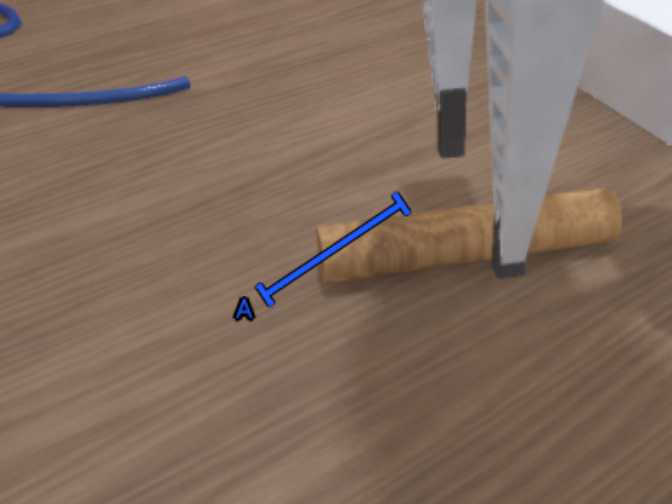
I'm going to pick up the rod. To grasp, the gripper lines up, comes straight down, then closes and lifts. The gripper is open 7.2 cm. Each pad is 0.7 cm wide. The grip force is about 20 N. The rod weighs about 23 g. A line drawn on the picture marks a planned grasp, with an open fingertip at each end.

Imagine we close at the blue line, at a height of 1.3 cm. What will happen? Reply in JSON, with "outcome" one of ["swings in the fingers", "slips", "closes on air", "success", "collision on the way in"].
{"outcome": "slips"}
